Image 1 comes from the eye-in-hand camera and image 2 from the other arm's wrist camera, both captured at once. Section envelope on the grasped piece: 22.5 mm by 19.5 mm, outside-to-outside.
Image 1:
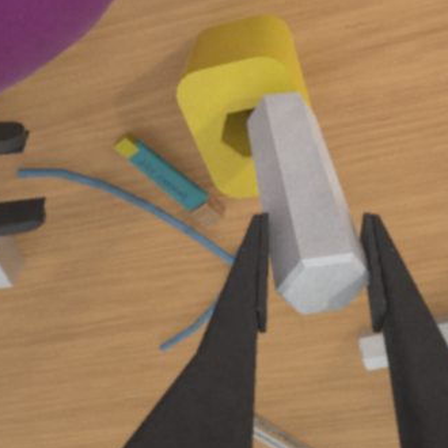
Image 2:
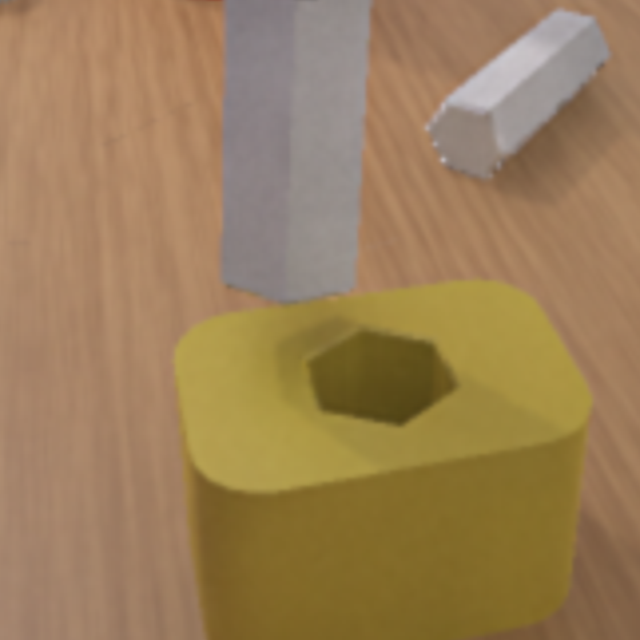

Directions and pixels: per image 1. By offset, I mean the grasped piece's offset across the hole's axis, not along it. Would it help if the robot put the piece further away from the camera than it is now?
Yes
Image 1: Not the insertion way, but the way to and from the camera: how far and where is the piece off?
14.4 mm too close to the camera
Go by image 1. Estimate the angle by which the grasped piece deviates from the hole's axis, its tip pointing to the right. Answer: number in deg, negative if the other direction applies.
-9
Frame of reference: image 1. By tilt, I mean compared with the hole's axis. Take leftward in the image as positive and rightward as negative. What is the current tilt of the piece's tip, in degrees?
9°
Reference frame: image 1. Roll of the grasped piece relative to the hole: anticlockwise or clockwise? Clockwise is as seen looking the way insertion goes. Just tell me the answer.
clockwise
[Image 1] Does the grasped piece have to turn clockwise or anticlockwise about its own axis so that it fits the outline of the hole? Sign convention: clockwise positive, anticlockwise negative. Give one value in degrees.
-15
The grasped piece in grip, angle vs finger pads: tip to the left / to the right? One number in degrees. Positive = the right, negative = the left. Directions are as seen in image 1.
-9
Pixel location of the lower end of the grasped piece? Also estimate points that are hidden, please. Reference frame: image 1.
(280, 116)
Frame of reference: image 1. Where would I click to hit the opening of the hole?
(250, 134)
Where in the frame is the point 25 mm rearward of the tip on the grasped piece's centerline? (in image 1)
(293, 166)
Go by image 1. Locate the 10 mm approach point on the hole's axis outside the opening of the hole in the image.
(249, 150)
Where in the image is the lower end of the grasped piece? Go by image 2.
(290, 275)
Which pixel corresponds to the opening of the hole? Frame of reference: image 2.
(379, 372)
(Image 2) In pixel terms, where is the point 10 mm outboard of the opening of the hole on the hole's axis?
(380, 318)
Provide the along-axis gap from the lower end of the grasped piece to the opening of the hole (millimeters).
9.6
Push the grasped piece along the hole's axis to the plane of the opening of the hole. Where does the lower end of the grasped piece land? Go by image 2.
(292, 326)
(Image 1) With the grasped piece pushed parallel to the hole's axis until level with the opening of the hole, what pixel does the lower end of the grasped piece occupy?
(280, 101)
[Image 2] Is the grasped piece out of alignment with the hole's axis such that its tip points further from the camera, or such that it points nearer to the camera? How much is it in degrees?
9° nearer
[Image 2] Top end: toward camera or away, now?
away
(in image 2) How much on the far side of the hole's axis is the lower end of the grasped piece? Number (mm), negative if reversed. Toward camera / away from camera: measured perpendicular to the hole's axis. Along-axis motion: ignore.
+11.5
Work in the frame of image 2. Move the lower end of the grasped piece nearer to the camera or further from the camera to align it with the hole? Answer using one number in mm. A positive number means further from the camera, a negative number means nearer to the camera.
-11.5
